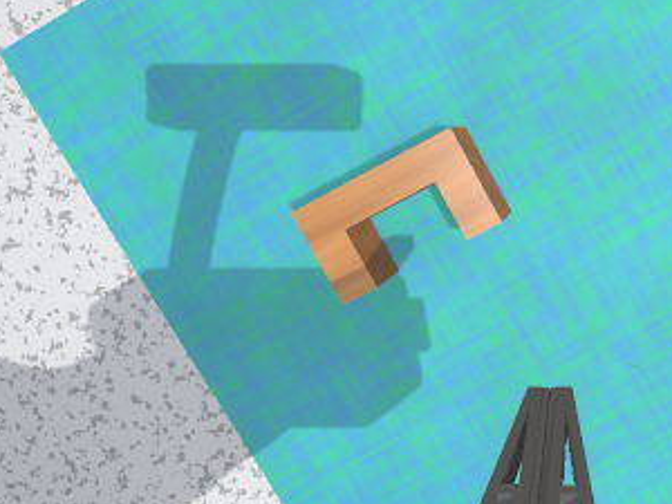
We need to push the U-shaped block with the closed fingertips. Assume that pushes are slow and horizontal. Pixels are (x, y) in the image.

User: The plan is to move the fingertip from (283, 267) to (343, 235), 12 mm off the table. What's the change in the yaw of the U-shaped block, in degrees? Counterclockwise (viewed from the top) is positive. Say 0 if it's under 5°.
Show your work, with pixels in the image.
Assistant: In the image, it goes mostly right.
The center of mass is at (401, 203).
The push's line passes through the center of mass.
Pushing right, through the center of mass, slides it with almost no turn.
Answer: 0
